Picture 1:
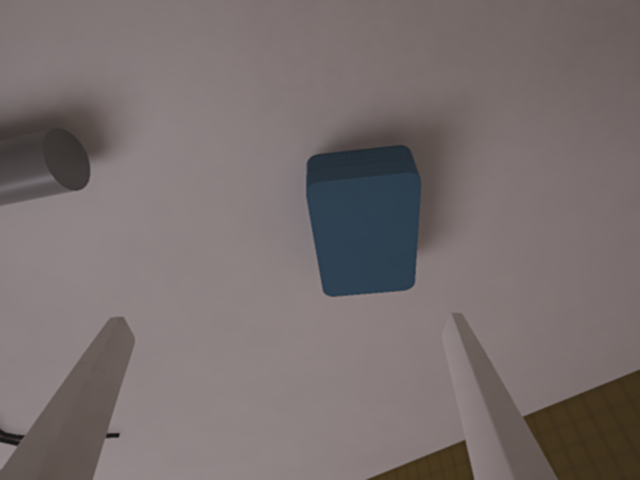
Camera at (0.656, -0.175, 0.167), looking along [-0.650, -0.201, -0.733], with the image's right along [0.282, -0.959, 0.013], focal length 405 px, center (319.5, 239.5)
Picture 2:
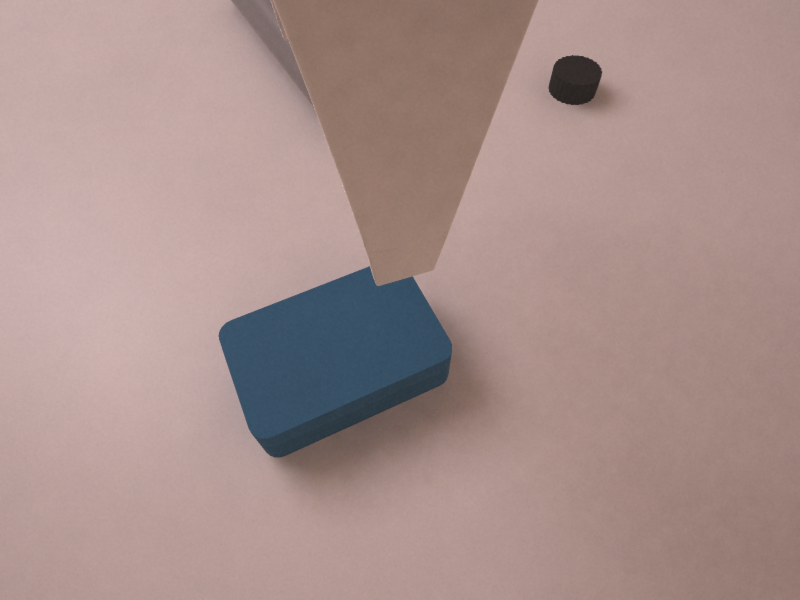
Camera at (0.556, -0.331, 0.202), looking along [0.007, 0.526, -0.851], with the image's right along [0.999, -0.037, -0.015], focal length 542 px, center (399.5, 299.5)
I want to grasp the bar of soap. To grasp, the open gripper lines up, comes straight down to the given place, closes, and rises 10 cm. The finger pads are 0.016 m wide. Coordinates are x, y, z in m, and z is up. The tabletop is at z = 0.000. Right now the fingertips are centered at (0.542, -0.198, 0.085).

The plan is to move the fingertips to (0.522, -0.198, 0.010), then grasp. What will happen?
A finger hits the bar of soap on the way in.

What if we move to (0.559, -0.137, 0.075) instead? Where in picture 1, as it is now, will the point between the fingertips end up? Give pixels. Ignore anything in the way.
(103, 233)

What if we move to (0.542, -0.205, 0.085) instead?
(306, 328)

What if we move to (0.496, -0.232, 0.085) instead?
(339, 397)

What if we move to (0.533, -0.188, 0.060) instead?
(260, 281)

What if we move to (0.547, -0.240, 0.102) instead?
(416, 378)

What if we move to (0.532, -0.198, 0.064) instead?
(284, 295)

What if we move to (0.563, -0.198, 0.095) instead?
(303, 312)

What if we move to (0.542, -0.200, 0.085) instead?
(293, 326)
